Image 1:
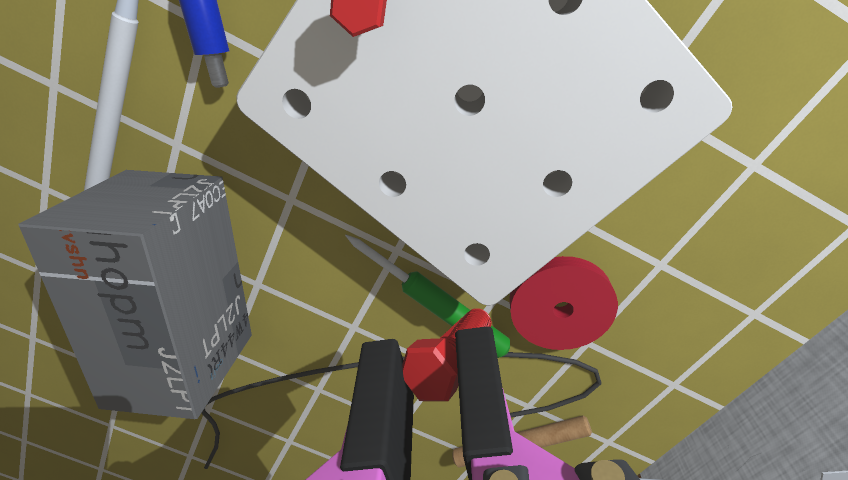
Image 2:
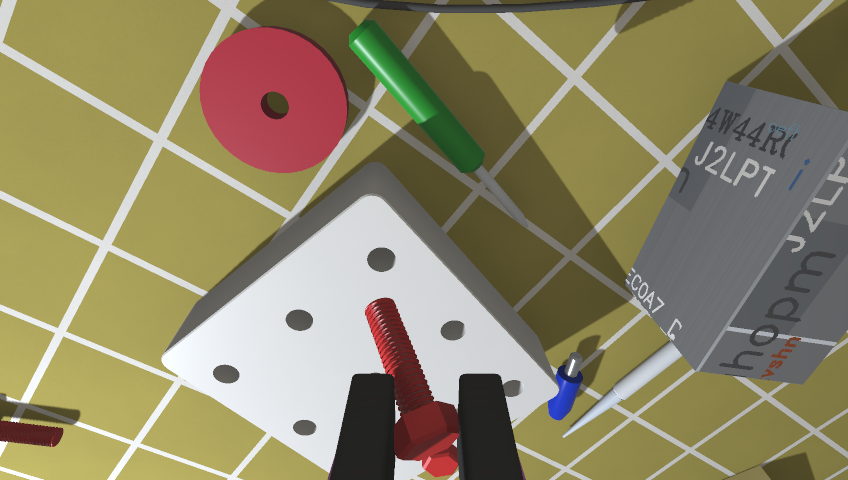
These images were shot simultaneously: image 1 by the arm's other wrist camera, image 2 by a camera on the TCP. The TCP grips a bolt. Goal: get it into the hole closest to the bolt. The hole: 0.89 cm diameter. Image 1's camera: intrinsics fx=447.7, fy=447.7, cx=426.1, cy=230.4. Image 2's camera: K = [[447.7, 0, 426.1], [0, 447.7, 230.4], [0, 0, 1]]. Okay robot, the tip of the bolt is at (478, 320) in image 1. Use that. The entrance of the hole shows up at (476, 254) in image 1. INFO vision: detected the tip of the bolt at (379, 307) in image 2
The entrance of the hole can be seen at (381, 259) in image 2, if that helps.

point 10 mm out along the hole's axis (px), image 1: (477, 270)
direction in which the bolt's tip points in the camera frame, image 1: [0.44, -0.17, 0.88]
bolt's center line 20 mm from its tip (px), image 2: (407, 380)
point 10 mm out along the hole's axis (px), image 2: (380, 277)
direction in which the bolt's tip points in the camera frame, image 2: [-0.37, -0.69, 0.62]
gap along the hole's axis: 29.7 mm
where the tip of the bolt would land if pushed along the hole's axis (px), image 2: (381, 247)
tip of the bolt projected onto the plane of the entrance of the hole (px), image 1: (477, 265)
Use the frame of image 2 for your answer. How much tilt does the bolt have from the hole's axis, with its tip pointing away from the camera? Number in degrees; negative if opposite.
-18
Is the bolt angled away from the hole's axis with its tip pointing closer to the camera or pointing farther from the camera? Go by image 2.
closer
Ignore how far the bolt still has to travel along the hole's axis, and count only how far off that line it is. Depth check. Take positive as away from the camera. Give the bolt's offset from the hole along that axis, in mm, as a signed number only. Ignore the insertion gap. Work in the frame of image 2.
-4.5
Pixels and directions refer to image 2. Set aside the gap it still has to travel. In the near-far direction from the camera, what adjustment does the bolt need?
Move it farther from the camera.
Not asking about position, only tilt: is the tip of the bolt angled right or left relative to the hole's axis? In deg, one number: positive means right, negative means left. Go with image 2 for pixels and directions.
-19
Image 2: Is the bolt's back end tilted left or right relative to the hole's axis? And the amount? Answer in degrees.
19° right
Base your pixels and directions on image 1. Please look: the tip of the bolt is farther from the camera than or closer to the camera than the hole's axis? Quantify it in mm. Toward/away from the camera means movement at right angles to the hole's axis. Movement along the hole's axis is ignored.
4.5 mm farther
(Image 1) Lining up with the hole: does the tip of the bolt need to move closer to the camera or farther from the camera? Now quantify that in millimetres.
4.5 mm closer
